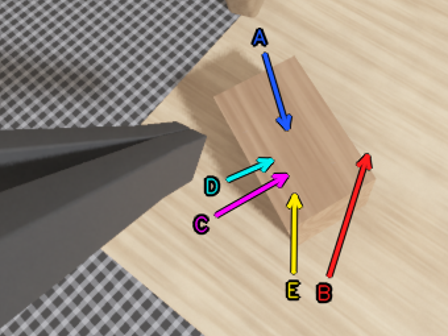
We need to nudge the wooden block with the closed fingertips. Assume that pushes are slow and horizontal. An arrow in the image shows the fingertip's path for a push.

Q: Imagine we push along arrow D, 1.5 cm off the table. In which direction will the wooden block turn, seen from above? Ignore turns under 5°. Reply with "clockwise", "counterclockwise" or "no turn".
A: clockwise

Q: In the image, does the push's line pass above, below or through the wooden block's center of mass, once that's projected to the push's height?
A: Above it

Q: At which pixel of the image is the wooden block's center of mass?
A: (295, 155)

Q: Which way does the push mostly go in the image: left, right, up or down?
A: right
